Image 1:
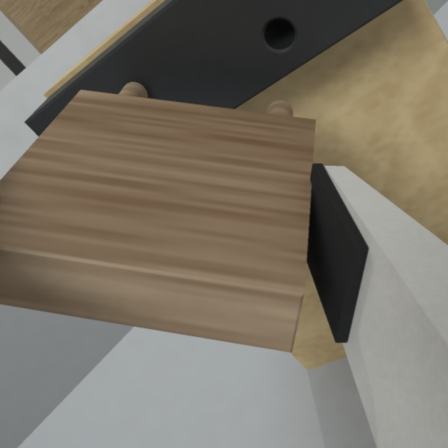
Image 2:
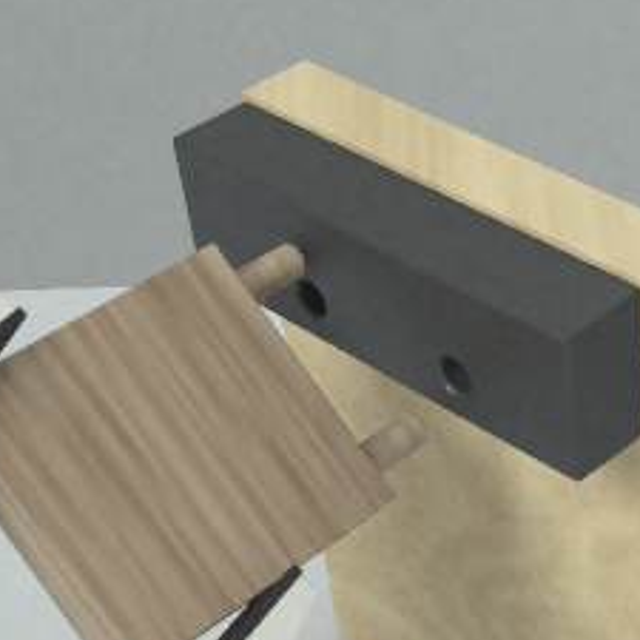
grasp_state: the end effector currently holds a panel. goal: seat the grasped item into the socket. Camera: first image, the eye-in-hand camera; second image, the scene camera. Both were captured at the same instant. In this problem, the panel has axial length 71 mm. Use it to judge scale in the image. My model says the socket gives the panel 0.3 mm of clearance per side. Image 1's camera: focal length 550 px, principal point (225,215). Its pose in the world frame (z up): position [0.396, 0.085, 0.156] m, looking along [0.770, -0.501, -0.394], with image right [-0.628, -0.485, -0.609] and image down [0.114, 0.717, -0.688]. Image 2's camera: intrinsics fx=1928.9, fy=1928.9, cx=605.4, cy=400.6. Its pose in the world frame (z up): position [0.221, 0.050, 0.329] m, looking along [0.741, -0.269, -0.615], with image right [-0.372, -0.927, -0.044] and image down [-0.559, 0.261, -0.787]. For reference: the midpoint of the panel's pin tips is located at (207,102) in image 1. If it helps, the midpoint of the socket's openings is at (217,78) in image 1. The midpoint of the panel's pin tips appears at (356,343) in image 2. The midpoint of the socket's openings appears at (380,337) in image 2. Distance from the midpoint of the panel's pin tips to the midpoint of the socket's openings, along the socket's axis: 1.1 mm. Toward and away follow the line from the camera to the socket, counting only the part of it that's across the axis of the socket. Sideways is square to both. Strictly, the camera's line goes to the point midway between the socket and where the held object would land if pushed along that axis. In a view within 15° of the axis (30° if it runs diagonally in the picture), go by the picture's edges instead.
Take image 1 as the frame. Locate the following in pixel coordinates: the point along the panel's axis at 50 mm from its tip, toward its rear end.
(157,217)

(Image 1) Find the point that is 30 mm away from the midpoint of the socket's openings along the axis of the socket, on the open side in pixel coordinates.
(192,135)

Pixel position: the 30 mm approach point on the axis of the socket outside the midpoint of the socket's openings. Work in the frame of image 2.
(251,418)

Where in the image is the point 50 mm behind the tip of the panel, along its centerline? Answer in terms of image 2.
(135,481)

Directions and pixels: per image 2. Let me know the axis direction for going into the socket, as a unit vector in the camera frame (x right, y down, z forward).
[0.67, -0.48, 0.57]

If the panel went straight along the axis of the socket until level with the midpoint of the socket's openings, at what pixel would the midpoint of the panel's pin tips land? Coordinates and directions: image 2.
(360,340)

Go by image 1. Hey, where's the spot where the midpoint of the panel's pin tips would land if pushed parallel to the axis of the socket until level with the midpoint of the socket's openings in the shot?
(208,100)

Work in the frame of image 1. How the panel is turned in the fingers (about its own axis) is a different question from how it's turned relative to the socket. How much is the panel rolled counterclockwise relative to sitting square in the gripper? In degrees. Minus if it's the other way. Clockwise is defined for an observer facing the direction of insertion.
1

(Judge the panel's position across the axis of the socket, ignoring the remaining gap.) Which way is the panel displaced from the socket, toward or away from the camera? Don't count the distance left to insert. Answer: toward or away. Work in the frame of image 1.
away

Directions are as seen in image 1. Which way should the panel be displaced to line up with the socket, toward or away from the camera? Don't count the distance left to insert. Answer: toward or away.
toward

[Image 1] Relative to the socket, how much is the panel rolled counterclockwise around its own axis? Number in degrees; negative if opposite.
-41
